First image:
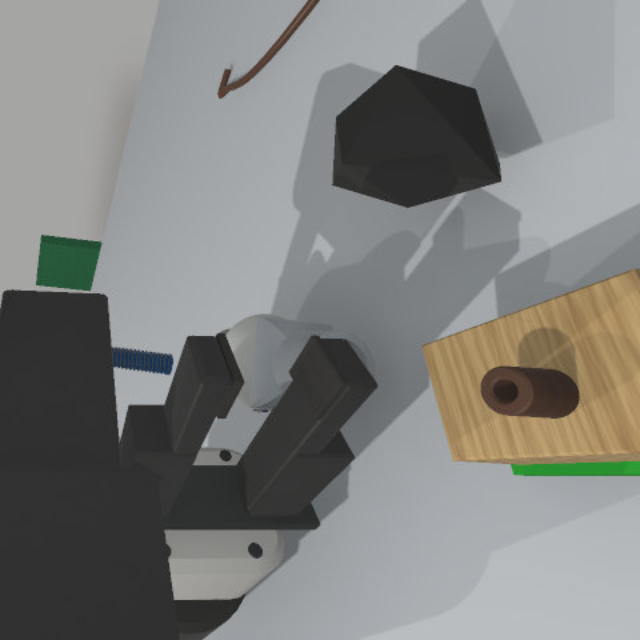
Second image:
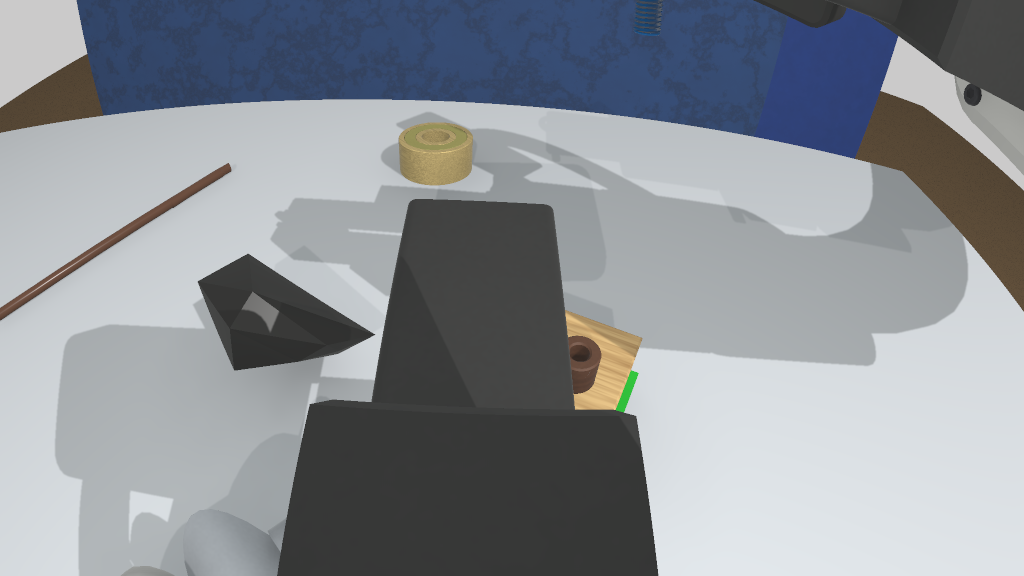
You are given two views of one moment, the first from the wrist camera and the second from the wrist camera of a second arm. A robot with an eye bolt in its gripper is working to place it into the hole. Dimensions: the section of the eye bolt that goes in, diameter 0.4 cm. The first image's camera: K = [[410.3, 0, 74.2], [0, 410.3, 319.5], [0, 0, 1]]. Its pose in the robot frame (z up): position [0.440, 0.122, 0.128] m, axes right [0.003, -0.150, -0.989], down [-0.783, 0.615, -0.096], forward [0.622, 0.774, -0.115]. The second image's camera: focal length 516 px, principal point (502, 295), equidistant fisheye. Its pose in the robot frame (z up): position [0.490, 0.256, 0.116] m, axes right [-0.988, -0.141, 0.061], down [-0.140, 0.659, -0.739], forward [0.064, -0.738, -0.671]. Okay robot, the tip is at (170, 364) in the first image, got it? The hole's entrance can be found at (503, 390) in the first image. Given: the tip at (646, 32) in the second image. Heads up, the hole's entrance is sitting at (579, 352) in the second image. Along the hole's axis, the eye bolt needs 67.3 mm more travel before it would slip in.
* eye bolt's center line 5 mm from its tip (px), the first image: (143, 361)
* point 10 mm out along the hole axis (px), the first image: (454, 387)
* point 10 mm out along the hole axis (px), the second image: (586, 322)
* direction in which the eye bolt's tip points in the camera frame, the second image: [0.03, 0.72, 0.70]
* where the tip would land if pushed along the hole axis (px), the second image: (586, 337)
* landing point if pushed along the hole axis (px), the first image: (527, 386)
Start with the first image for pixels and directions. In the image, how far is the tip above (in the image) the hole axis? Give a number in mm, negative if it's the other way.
1.1
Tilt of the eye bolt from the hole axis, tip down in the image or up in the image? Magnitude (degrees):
down, 4.2 degrees
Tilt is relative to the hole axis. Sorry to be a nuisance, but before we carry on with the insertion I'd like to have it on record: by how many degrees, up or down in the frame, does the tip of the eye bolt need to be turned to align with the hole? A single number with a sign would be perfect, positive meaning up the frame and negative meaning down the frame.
+4.2°
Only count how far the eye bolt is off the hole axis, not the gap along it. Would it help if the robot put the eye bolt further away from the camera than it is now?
Yes
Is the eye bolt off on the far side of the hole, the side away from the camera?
No
